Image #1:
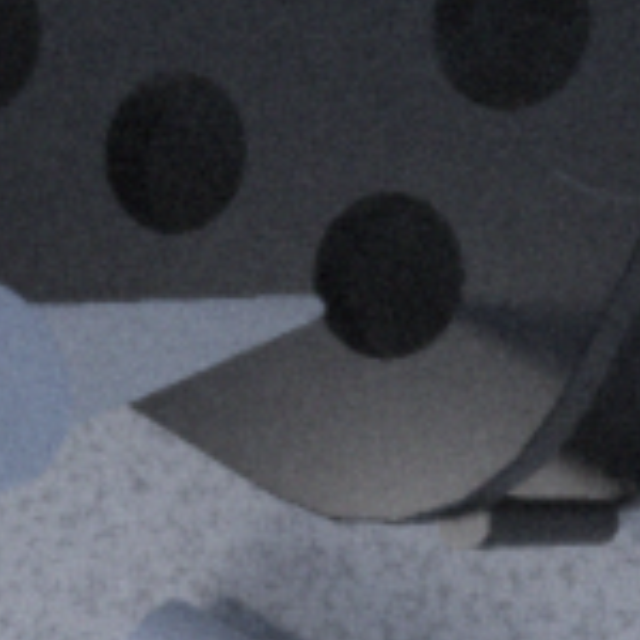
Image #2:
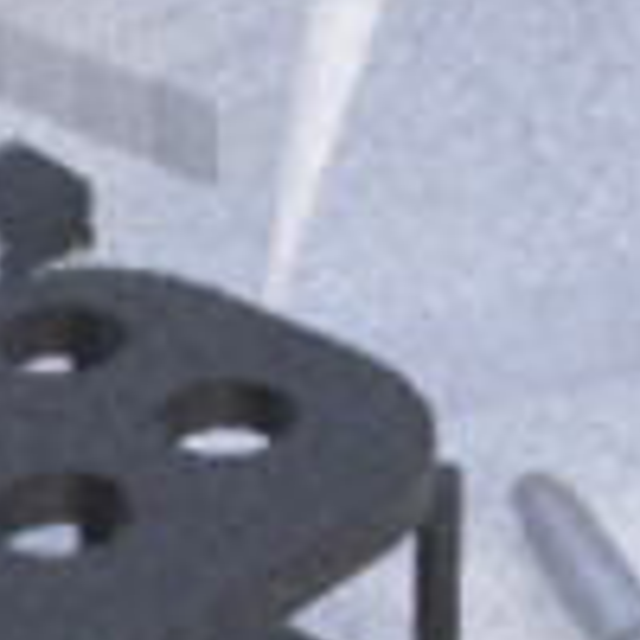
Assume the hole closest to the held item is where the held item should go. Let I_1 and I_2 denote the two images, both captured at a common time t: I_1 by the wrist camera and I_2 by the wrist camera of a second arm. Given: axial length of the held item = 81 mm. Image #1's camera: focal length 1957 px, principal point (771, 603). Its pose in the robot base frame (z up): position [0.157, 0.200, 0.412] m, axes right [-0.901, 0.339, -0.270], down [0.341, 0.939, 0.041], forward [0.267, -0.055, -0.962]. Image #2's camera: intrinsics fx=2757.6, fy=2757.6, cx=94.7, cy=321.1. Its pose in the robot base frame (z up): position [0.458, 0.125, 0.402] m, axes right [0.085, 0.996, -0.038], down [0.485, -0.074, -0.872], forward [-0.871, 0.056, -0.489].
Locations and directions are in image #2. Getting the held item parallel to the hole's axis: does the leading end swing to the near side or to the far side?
Near side
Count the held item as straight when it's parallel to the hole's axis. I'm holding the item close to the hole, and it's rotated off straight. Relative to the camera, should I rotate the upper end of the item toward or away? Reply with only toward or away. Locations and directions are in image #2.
away
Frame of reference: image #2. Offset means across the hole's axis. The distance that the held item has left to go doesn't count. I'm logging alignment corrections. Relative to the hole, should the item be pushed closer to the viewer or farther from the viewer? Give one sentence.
It should be pushed farther from the viewer.
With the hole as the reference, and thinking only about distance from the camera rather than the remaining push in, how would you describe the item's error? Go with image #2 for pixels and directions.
Closer to the camera than the target
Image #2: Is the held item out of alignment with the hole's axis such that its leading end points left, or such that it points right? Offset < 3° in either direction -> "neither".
Left
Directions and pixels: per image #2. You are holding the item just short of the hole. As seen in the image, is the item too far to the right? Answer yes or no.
Yes
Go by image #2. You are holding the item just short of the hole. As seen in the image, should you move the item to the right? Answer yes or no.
No
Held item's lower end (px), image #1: (313, 307)
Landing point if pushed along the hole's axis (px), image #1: (390, 323)
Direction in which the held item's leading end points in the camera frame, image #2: [-0.17, 0.83, 0.54]
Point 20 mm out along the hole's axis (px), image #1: (267, 244)
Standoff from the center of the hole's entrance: 13 mm
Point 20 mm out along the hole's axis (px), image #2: (223, 238)
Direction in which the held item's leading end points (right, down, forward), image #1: [0.27, -0.25, 0.93]
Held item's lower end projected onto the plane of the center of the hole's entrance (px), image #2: (266, 417)
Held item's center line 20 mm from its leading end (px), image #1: (174, 339)
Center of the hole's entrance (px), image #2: (226, 414)
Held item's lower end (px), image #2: (265, 302)
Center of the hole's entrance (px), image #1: (387, 276)
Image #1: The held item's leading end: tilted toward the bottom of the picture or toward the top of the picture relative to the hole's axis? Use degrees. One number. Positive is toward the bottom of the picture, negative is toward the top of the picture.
-12
